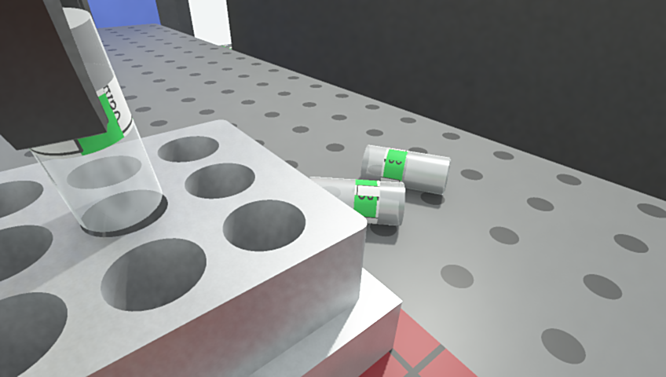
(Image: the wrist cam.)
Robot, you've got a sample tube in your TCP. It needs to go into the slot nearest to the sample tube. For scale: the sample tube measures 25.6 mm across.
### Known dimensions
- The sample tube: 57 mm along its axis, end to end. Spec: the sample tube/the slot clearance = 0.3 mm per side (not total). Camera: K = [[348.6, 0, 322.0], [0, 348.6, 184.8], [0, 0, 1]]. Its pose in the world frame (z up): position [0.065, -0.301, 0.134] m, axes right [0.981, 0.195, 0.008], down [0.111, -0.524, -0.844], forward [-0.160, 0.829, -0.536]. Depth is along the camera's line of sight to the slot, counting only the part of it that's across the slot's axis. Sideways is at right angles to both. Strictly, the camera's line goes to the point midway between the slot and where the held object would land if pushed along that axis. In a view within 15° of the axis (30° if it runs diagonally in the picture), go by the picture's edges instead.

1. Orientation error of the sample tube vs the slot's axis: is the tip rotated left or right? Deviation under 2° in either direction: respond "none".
right

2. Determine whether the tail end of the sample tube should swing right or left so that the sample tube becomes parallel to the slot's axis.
right

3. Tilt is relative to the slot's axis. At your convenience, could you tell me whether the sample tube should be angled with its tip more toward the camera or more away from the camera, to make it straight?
Toward

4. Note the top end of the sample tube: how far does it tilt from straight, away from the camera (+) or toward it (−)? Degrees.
-7°

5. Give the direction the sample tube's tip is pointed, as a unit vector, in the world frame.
[-0.02, 0.15, -0.99]

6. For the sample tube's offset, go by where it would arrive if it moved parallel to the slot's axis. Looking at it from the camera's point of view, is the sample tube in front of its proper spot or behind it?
behind

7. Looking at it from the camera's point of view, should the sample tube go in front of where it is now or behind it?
front

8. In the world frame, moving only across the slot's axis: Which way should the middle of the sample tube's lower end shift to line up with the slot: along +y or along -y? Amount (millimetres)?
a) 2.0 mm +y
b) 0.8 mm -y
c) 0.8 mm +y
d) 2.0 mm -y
b

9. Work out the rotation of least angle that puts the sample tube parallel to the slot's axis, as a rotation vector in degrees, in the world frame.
[-9, -1, 0]
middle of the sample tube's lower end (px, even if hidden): (122, 204)
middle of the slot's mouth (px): (125, 211)
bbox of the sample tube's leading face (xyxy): [83, 182, 158, 230]
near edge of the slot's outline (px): (133, 232)
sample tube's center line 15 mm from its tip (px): (103, 169)
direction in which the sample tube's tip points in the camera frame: [0.00, 0.75, 0.66]
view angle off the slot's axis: 58°
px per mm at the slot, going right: 3.5
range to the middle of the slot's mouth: 13.3 cm
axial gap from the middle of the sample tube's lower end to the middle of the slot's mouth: 1.9 mm
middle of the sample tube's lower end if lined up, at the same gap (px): (124, 206)
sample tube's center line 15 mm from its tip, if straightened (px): (107, 165)
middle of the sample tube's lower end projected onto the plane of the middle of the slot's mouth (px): (123, 209)
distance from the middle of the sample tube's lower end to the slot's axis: 1.6 mm
